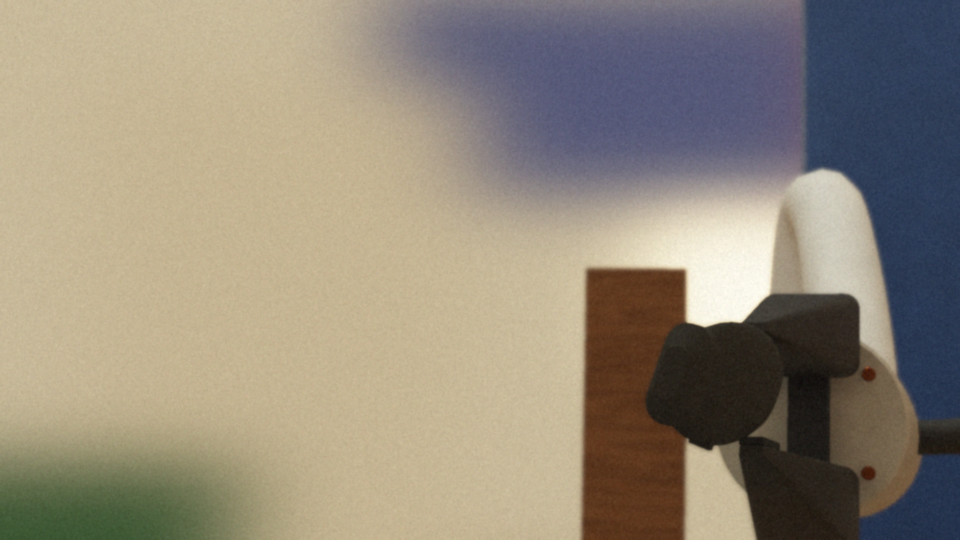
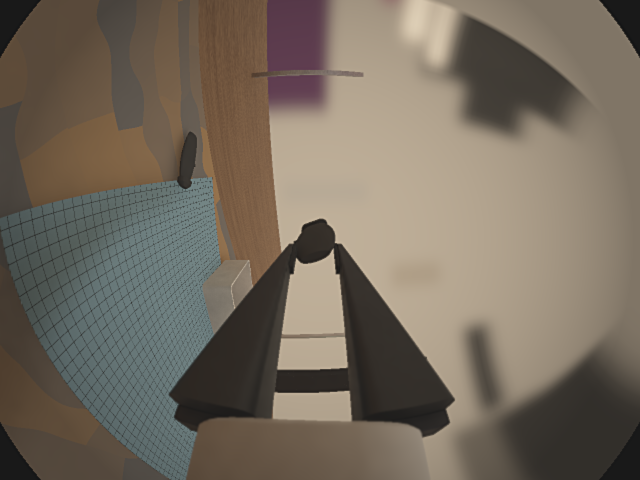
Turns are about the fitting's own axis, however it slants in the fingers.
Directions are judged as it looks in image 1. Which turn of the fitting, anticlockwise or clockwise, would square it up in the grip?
Anticlockwise
